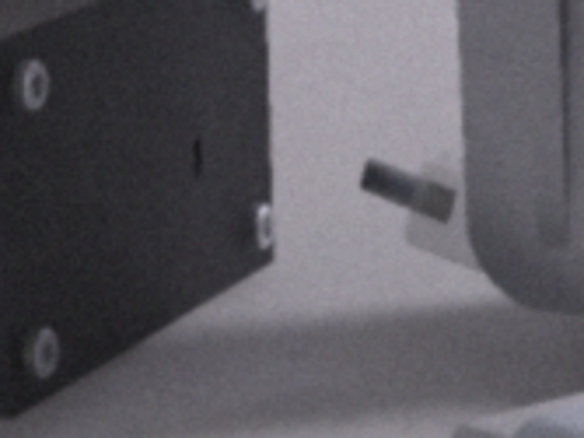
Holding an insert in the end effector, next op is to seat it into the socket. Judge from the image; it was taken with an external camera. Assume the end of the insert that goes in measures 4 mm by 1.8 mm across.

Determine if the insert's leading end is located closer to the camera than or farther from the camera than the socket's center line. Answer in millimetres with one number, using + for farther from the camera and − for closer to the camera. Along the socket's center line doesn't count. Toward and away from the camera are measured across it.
-2.1

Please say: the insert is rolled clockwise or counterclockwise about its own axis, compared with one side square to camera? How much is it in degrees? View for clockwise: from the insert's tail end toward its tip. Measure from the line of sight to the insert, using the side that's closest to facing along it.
Can't tell exactly from this view: somewhere between 11° counterclockwise and 55° counterclockwise. I'd look again from closer, or from another side.

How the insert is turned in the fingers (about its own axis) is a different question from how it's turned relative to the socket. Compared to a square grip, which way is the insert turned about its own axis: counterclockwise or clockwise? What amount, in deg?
Unclear from this view: somewhere between 42° clockwise and 2° counterclockwise. A closer look or another angle would help.

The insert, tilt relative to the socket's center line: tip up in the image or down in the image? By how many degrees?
17° up

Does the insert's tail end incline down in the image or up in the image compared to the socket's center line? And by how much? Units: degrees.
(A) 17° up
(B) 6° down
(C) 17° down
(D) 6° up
C

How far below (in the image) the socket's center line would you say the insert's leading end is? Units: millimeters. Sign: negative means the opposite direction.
0.5

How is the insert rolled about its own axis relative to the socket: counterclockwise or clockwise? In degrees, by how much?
Hard to tell from this view: probably between 8° clockwise and 37° counterclockwise. I'd look again from closer, or from another side.

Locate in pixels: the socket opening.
(197, 158)

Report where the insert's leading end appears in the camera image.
(365, 173)

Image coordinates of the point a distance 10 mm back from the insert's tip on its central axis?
(447, 206)

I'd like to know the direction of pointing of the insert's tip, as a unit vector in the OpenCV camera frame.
[-0.83, -0.32, 0.46]

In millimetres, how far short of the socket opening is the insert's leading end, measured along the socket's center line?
20.5 mm

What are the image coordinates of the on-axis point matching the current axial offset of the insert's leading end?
(372, 169)

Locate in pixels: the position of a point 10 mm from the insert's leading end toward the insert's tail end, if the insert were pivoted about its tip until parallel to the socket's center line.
(453, 178)

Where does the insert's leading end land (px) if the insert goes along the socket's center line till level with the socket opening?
(189, 162)

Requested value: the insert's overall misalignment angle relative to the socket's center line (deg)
17
